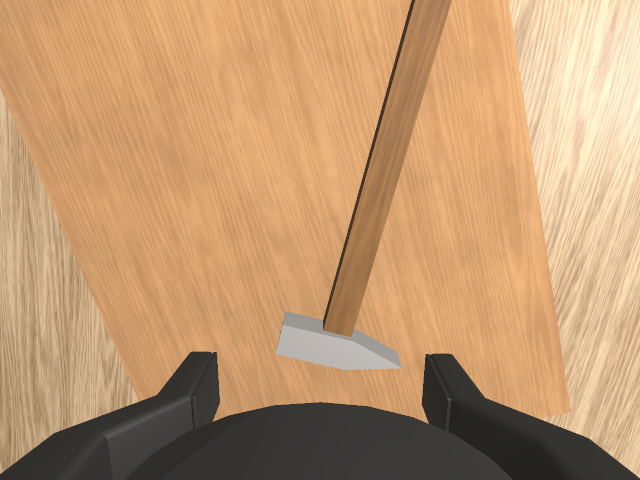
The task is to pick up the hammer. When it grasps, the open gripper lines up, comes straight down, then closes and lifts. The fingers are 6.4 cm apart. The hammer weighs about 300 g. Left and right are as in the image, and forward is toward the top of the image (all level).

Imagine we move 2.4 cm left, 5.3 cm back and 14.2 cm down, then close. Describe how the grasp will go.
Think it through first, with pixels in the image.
Open fingertips: (240, 327) and (333, 328)
Their height above the table: 1.7 cm
Way in: a finger hits the hammer at (334, 343).
Answer: A finger hits the hammer on the way in.

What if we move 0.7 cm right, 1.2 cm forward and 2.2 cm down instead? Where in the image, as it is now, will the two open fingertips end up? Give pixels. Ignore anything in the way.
(252, 312) and (431, 314)

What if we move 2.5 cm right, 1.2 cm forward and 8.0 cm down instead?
(306, 263) and (436, 264)

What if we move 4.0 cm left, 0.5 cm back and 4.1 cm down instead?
(146, 331) and (301, 333)

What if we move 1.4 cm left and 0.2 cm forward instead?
(174, 372) and (379, 374)
